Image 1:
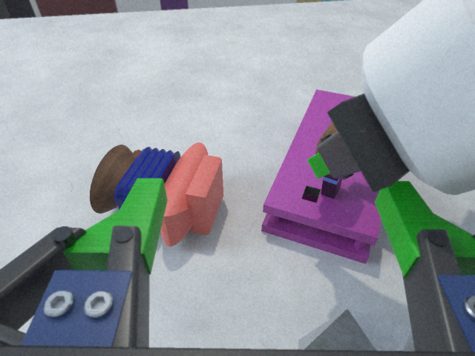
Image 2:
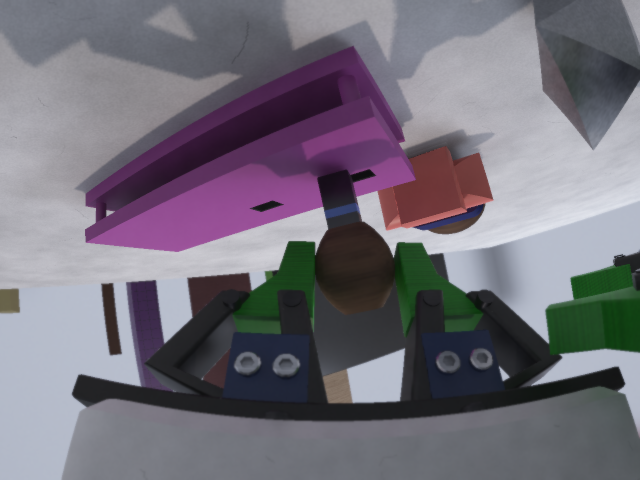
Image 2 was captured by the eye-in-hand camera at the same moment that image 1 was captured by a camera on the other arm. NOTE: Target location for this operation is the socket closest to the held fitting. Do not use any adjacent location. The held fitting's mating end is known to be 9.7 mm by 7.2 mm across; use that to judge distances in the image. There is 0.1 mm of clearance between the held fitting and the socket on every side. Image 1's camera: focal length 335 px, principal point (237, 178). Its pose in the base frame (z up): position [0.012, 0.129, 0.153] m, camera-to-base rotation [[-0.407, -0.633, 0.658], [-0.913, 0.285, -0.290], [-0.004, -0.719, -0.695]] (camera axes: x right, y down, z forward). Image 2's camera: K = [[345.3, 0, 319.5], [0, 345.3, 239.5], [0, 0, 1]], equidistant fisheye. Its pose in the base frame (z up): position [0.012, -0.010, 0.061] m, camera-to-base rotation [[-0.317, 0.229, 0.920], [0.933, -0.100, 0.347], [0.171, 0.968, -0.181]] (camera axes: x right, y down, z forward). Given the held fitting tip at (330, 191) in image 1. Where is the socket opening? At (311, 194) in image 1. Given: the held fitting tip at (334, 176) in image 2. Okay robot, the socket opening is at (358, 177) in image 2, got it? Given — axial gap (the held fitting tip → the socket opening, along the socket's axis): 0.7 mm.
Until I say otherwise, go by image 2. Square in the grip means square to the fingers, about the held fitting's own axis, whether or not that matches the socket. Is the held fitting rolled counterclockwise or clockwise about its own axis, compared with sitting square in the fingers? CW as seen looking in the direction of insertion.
counterclockwise
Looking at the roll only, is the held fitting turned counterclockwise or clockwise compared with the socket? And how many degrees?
clockwise, 10 deg
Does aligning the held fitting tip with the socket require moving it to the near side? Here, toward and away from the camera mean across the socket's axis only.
no
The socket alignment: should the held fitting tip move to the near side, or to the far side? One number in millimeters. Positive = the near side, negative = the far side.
-7.3
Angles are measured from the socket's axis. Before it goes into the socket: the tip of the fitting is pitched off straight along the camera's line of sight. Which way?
Toward the lens
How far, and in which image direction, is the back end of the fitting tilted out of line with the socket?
2° to the right
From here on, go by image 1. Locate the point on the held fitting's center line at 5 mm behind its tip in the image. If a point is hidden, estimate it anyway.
(331, 184)
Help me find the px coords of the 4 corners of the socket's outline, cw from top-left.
(306, 185), (320, 189), (316, 202), (302, 198)
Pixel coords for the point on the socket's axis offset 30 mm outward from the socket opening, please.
(320, 150)
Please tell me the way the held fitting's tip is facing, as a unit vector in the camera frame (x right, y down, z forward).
[0.07, 0.73, 0.68]
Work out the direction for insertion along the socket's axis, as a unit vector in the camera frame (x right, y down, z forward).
[0.00, 0.72, 0.69]
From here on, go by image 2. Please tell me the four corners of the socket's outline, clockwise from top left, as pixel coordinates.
(340, 178), (368, 169), (375, 175), (348, 183)
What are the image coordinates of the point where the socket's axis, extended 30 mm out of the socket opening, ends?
(376, 265)
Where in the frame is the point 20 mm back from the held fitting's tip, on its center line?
(348, 237)
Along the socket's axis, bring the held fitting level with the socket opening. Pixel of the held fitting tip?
(333, 174)
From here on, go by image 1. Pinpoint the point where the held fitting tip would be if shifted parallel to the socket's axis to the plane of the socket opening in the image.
(330, 192)
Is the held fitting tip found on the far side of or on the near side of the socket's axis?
far side
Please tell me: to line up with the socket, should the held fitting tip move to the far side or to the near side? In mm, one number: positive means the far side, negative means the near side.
-4.7
